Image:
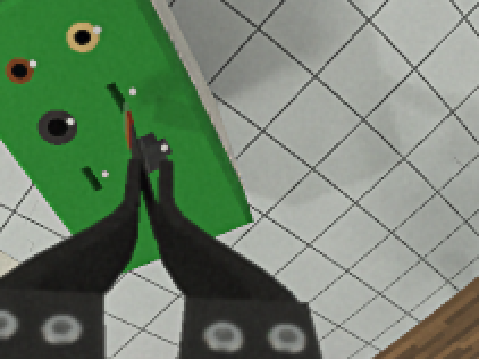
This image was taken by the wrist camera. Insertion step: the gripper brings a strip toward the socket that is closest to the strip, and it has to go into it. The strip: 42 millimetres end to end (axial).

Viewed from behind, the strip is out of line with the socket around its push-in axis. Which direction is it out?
Clockwise
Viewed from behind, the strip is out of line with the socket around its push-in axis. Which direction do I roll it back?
Counterclockwise
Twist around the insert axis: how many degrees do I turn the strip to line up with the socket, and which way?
28°, counterclockwise
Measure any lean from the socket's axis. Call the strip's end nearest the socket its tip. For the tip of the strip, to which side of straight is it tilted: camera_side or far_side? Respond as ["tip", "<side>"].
["tip", "camera_side"]
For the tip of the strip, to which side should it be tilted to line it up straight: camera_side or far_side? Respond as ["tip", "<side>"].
["tip", "far_side"]
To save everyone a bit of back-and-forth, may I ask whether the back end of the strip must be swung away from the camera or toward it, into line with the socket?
Toward
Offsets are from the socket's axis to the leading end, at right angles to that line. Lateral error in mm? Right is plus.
2 mm
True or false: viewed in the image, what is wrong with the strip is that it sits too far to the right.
True
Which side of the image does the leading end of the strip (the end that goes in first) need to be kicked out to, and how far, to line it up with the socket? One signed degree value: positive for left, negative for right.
-8°
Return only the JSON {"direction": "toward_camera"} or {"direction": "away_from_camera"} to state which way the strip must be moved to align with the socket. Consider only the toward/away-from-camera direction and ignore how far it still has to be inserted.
{"direction": "toward_camera"}
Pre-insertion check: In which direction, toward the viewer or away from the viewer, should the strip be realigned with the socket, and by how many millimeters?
Toward the viewer, 2 mm
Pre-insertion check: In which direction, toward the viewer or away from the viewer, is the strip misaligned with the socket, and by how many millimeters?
Away from the viewer, 2 mm
